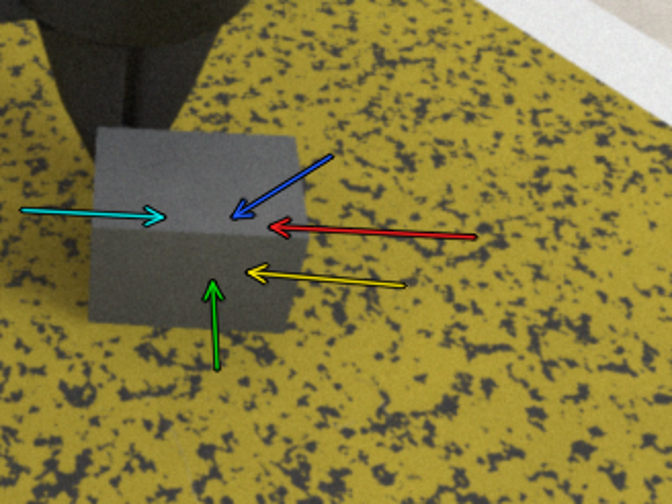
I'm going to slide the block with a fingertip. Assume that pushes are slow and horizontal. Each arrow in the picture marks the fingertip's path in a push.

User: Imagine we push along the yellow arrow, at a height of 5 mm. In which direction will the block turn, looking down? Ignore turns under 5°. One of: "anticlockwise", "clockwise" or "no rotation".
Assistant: no rotation
